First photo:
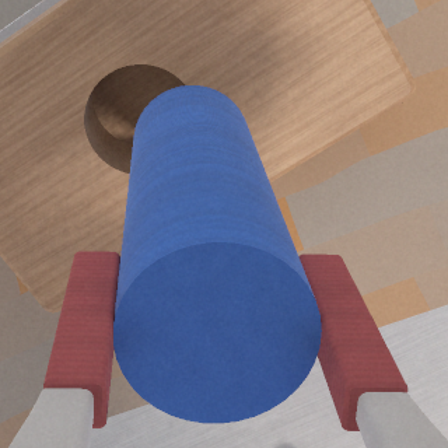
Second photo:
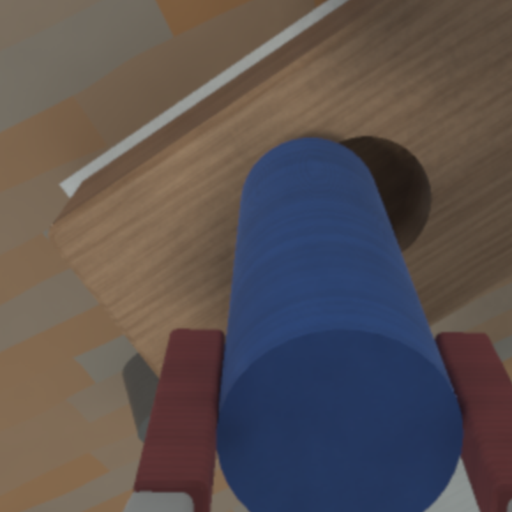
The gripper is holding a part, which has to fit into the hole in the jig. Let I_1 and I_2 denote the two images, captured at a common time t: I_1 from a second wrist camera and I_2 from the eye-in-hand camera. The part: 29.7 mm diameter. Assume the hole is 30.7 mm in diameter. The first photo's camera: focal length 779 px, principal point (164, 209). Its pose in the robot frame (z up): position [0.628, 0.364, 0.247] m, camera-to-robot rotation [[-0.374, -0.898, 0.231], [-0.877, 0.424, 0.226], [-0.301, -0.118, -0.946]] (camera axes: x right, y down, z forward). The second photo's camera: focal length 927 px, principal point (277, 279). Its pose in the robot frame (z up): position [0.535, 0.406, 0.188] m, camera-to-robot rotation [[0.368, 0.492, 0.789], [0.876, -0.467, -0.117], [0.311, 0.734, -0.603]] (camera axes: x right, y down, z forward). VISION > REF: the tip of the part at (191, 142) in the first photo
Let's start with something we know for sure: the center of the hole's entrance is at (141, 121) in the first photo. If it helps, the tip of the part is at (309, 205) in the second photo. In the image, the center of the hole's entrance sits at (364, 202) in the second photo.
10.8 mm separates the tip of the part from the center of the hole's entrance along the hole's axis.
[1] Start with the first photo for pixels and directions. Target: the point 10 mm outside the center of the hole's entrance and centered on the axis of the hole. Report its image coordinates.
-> (140, 131)
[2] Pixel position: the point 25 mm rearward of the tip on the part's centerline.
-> (195, 174)
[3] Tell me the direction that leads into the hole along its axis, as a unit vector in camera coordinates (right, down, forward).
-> [-0.01, -0.37, 0.93]
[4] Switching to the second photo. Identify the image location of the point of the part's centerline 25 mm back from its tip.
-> (314, 243)
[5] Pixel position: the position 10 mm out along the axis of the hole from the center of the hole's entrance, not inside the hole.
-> (368, 215)
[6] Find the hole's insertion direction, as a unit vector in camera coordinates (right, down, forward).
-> [-0.01, -0.37, 0.93]
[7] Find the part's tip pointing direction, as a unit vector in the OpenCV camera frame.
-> [-0.01, -0.37, 0.93]
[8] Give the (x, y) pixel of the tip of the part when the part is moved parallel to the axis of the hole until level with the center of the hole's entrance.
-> (307, 191)
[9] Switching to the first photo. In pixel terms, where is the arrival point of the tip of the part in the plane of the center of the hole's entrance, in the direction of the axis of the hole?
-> (189, 130)
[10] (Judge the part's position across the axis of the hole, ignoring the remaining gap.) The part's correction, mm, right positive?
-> -13.0 mm
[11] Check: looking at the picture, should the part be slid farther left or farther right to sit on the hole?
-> Farther left
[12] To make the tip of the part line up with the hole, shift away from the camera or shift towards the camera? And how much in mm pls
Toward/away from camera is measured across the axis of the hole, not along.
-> 3.0 mm towards
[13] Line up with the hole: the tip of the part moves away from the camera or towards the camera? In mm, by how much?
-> 3.0 mm towards
